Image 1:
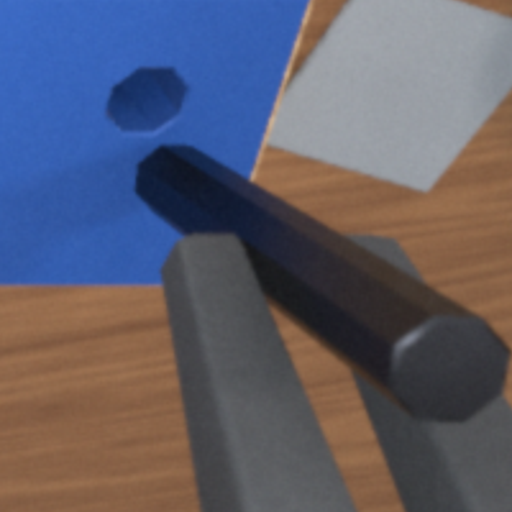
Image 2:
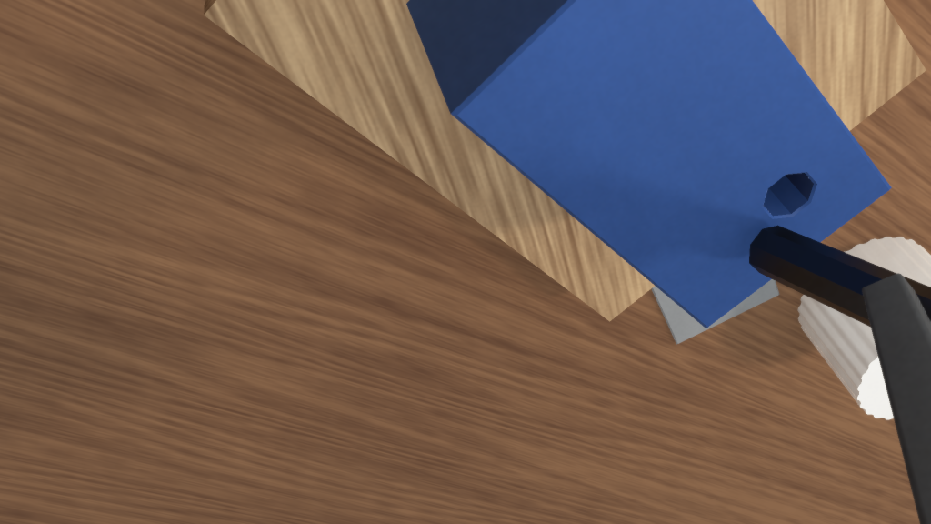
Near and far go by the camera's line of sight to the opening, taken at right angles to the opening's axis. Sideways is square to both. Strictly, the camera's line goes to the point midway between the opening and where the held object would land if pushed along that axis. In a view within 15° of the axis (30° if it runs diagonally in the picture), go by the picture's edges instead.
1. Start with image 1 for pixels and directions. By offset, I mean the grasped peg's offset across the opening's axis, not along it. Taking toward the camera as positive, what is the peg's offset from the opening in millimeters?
-7.4 mm
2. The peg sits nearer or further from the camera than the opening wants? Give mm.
Further, 7.4 mm.
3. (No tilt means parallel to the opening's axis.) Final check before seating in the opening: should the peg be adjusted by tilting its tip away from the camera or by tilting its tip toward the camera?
It should be adjusted by tilting its tip 19° toward the camera.
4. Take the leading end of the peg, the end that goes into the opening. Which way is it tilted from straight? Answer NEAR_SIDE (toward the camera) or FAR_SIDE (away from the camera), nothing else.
FAR_SIDE
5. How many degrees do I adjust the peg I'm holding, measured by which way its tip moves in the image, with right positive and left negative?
9°
